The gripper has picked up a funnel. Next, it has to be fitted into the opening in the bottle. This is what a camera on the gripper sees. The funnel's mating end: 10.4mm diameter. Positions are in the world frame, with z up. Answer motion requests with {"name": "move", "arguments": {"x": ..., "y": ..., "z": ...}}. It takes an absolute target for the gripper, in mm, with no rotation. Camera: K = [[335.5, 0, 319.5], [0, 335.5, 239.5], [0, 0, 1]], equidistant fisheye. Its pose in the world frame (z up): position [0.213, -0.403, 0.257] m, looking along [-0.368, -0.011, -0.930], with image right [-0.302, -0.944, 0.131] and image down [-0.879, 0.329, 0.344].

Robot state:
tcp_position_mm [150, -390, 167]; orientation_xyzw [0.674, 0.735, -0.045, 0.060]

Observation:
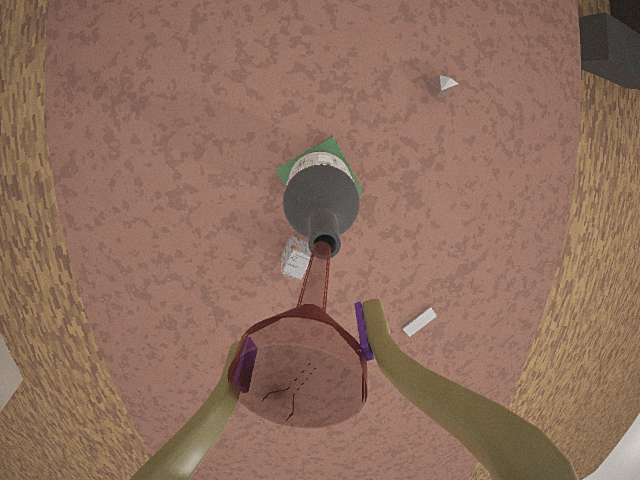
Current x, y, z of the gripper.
[150, -390, 167]
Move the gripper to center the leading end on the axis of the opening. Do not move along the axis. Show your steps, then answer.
Now at [150, -390, 167]
Move by [-3, -1, 0]
x: 150 - 3 = 147
y: -390 - 1 = -391
z: 167 + 0 = 167
So: {"name": "move", "arguments": {"x": 147, "y": -391, "z": 167}}
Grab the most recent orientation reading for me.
[0.674, 0.735, -0.045, 0.060]
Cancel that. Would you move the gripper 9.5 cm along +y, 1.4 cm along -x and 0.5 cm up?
{"name": "move", "arguments": {"x": 136, "y": -295, "z": 172}}
